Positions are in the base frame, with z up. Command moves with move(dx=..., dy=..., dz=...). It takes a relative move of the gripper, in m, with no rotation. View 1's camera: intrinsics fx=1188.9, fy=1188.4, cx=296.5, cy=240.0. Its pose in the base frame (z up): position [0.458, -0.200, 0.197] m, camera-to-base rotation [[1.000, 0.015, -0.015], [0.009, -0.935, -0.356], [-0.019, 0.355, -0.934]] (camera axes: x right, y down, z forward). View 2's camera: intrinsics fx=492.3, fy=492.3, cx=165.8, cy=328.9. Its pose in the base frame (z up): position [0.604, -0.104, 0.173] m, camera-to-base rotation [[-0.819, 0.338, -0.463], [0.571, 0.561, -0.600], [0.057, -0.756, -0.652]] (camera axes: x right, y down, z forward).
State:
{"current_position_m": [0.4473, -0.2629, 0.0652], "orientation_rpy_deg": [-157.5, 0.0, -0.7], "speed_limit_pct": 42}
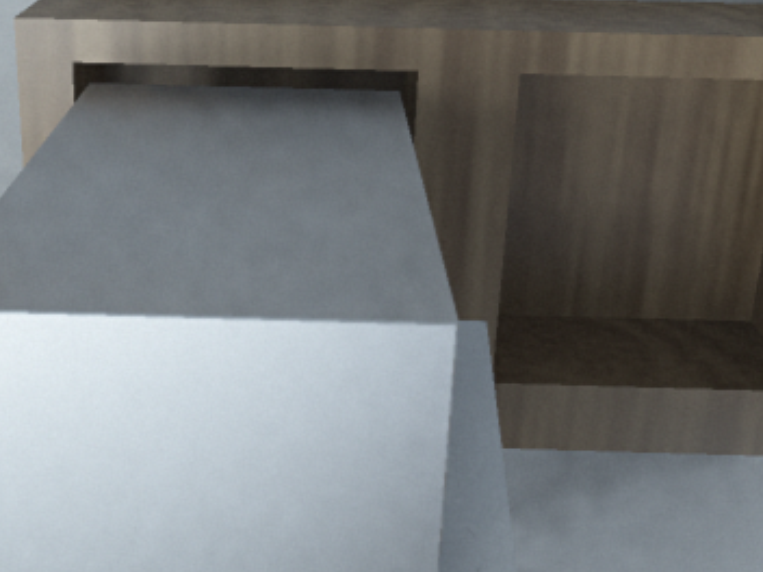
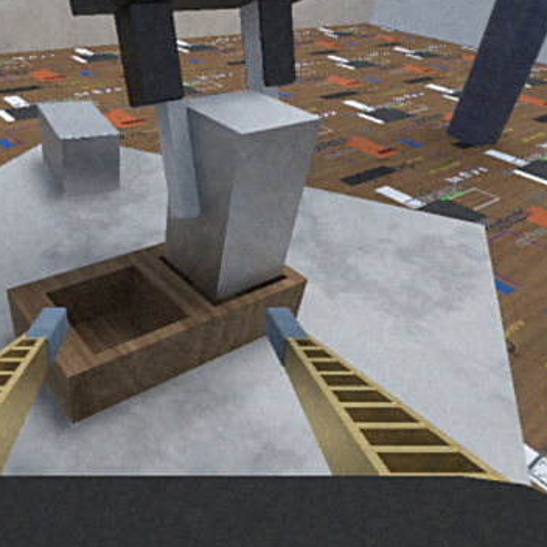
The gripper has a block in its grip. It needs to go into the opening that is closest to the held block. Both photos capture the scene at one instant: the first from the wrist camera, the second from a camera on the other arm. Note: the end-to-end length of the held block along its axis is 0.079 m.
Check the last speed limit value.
42%
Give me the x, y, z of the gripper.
[0.4473, -0.2629, 0.0652]
